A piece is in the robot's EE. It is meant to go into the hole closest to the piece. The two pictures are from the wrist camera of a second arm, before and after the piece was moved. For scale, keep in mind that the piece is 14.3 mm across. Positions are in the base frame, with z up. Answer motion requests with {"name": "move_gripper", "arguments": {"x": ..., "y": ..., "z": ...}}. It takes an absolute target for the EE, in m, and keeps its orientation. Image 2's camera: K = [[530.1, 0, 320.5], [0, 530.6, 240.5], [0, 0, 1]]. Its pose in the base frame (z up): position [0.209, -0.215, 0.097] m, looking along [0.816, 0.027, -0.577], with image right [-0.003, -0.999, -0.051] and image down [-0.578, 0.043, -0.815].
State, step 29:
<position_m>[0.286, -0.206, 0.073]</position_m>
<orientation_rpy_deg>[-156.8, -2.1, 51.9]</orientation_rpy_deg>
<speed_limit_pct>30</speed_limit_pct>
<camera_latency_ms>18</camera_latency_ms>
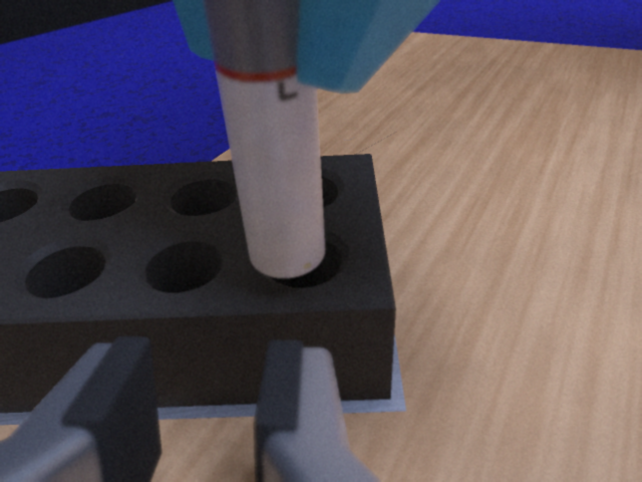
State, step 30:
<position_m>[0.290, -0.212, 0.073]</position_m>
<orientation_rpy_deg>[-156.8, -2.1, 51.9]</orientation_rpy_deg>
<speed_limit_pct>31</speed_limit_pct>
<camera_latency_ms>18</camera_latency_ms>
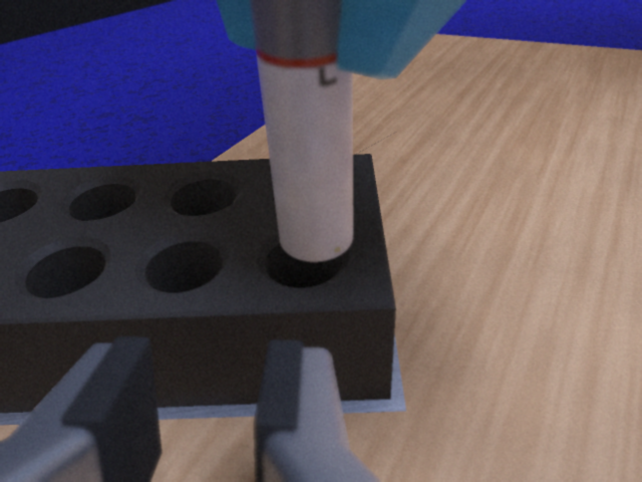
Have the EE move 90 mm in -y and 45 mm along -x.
{"name": "move_gripper", "arguments": {"x": 0.245, "y": -0.302, "z": 0.073}}
